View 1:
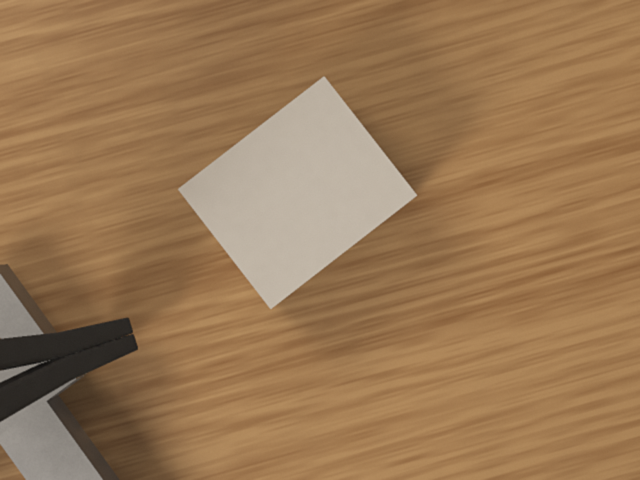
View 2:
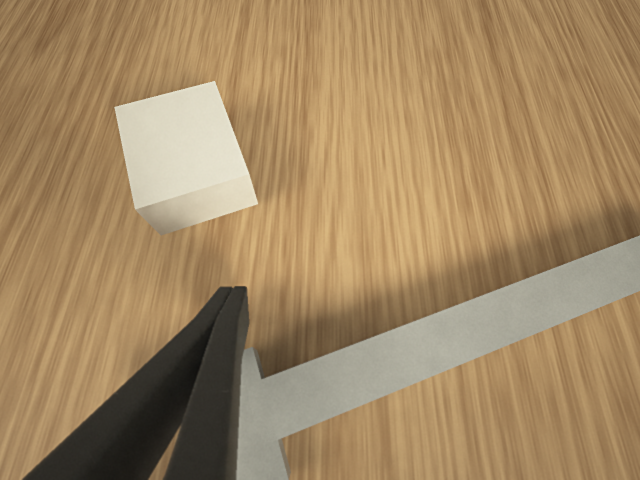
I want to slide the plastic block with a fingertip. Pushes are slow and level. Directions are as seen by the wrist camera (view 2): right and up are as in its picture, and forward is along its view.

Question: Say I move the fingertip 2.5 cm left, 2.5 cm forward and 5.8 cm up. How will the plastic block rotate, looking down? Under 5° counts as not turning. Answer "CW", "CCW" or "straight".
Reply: straight

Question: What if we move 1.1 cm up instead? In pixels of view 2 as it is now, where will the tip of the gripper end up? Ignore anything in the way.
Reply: (234, 278)

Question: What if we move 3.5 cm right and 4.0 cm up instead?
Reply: (317, 210)

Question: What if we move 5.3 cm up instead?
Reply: (234, 180)
